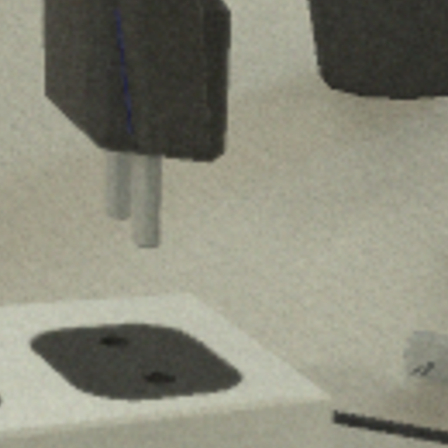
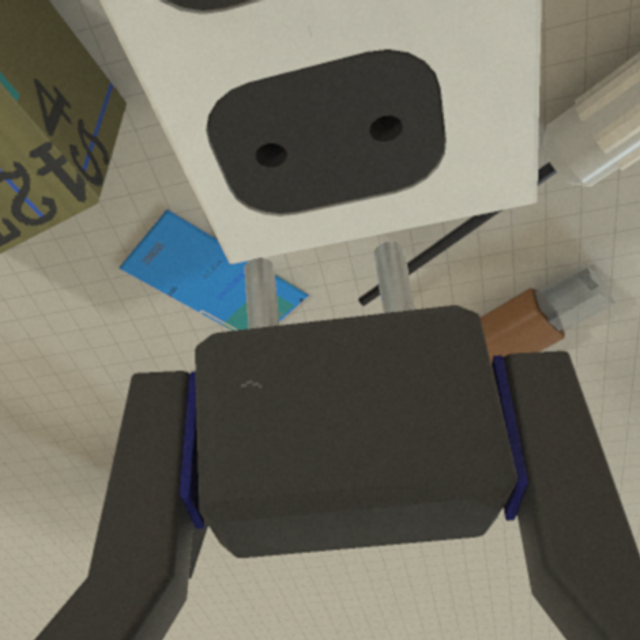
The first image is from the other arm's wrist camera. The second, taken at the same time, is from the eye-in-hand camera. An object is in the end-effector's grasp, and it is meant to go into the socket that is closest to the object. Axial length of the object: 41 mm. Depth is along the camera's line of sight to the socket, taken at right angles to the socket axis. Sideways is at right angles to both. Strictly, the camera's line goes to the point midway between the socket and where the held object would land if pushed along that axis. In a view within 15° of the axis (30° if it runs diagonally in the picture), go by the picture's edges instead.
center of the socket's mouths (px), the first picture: [136, 359]
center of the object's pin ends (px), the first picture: [131, 231]
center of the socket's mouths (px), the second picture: [327, 142]
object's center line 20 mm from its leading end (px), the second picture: [338, 377]
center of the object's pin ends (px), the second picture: [323, 256]
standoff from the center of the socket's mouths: 23.7 mm
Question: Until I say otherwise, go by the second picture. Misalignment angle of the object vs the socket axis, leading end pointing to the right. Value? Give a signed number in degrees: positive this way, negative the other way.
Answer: -2.3
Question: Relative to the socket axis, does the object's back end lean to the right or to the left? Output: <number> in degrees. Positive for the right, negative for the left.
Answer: 2.3
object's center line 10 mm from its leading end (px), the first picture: [132, 171]
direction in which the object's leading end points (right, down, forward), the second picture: [-0.06, -0.88, 0.46]
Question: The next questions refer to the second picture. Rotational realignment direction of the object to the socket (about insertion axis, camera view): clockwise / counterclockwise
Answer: counterclockwise
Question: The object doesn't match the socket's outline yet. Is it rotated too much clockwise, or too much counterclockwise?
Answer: It's rotated too much clockwise.
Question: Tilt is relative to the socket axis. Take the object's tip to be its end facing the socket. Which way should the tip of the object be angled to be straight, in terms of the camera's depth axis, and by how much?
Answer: Away from the camera, 4.9°
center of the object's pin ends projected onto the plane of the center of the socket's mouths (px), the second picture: [314, 144]
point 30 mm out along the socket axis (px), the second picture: [340, 288]
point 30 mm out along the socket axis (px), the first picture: [125, 190]
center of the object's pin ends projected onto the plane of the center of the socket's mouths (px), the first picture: [140, 363]
